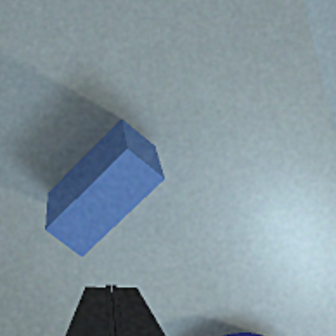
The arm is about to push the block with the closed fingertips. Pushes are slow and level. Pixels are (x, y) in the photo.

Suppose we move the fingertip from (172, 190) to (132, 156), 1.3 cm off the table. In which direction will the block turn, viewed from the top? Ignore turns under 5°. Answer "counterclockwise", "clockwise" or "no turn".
counterclockwise
